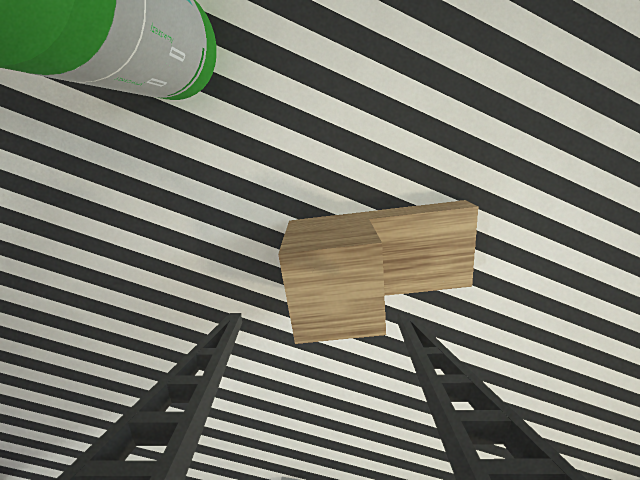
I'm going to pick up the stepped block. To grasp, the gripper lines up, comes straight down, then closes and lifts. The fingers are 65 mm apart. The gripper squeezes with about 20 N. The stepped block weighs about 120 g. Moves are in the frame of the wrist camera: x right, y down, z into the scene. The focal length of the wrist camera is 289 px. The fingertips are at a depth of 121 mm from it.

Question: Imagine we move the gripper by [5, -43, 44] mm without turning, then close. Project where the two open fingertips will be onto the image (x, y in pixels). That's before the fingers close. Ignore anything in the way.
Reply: [272, 222] and [386, 221]

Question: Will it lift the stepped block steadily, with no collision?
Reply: No.
